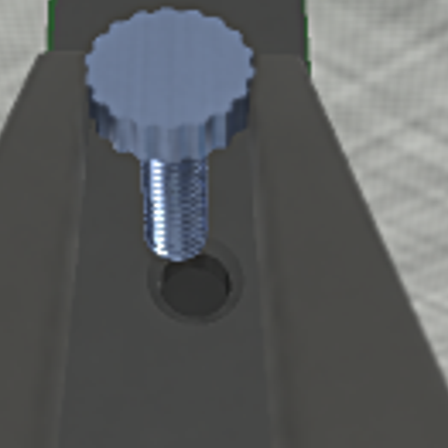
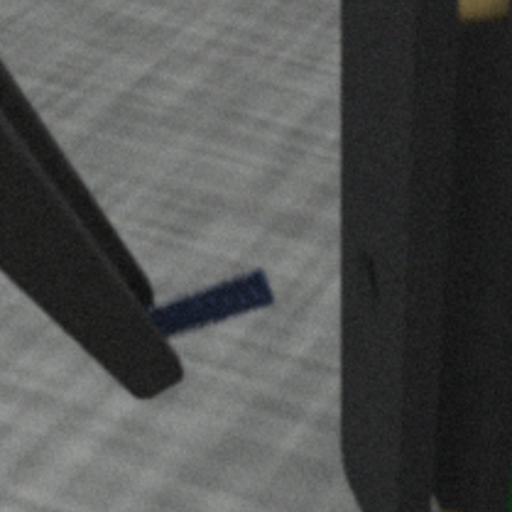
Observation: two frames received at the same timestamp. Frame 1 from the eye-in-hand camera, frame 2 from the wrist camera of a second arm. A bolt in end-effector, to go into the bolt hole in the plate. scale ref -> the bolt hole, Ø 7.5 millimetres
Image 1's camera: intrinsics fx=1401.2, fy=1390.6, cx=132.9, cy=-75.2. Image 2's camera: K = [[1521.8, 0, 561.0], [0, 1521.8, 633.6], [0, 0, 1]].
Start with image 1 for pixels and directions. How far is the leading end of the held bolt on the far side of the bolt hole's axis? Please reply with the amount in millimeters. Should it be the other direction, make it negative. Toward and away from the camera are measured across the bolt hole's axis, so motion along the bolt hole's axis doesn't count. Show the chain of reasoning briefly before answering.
Image 1: tip at [176, 236], bolt hole at [195, 278]
Image 2: tip at [267, 285], bolt hole at [367, 279]
Let g be the gap along the axis, d the offset away from image 1's camera, and s the offset to the right in image 1
s ≈ -2.0 mm
In image 1 it looks 3.8 mm out along the axis: 0.42 g + 0.91 d + 0.01 s = 3.8
In image 2 it looks 14.0 mm out along the axis: 0.97 g + 0.16 d + 0.2 s = 14.0
Solving: g = 15.3 mm, d = -2.9 mm
Final answer: -2.9
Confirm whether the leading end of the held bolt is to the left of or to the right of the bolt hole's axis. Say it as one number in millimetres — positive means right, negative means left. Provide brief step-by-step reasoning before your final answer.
Tip at [176, 236], bolt hole at [195, 278]
Gap along the axis ≈ 15.4 mm
Pushed straight in, it lands at [175, 303]
Its miss has a component of 19.2 px left
Scale that way ≈ 9.64 px/mm
Offset = 19.2 / 9.64 = 2.0 mm
Final answer: -2.0
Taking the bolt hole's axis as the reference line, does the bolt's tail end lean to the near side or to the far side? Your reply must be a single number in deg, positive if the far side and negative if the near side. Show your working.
Tip at [176, 236]
20 mm back along its center line: [169, 90]
If it were straight, that would be at [179, 129]
The difference has a component of 40.5 px to the far side
At about 10.11 px/mm, that's 40.5 / 10.11 = 4.0 mm
Its tail end leans asin(4.0 / 20) = 12° that way, so its tip points to the near side
Final answer: 12
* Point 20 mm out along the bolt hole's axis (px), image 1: [199, 187]
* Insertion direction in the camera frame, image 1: [0.01, 0.63, 0.78]
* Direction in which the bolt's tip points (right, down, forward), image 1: [0.05, 0.77, 0.63]
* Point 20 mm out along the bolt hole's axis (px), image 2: [232, 298]
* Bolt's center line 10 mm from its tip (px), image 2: [200, 309]
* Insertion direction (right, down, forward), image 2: [0.92, -0.22, 0.33]
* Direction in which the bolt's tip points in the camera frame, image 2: [0.90, -0.38, 0.20]
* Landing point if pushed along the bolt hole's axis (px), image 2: [372, 271]
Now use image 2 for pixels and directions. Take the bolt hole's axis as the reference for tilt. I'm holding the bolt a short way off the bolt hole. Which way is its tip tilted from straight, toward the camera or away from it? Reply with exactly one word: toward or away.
toward
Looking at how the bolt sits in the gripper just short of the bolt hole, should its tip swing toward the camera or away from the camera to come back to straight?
Its tip should swing 5° away from the camera.
